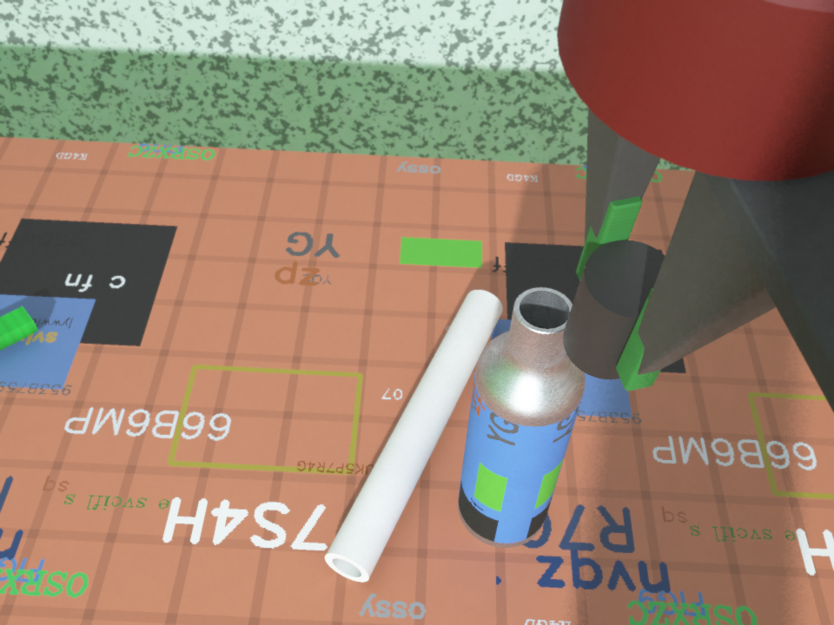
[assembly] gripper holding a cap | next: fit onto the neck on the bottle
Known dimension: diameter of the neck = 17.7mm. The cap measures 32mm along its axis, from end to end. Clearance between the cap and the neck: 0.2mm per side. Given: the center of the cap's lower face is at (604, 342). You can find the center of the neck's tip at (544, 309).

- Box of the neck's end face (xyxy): [514, 286, 575, 333]
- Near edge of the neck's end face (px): (537, 331)
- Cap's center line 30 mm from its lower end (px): (629, 282)
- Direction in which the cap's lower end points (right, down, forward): [-0.02, 0.53, 0.85]
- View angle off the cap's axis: 32°
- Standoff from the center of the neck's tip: 3.6 mm
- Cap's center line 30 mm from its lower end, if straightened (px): (627, 268)
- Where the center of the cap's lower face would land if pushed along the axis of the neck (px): (602, 350)

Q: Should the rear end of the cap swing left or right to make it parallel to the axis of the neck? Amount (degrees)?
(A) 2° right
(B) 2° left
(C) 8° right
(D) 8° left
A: B

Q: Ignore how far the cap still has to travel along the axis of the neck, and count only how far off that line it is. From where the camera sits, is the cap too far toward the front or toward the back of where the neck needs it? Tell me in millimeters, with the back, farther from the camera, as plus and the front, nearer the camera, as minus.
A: -9.7 mm

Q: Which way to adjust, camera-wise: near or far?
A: Far.

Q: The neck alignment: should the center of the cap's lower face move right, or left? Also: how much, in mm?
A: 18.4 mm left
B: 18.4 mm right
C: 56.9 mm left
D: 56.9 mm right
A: A

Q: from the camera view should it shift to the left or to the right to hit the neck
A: to the left

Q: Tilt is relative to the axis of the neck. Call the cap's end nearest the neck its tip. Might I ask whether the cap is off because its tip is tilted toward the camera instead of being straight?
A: No

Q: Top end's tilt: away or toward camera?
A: toward
